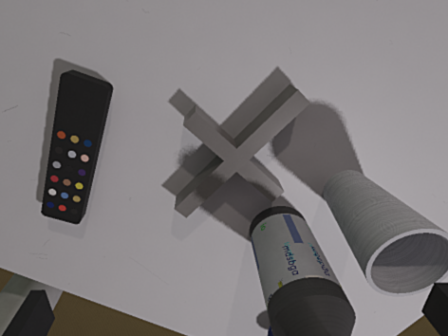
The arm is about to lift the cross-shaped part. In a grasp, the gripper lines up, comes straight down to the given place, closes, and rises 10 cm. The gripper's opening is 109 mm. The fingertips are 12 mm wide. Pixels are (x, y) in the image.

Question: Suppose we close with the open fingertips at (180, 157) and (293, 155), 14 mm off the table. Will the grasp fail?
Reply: No
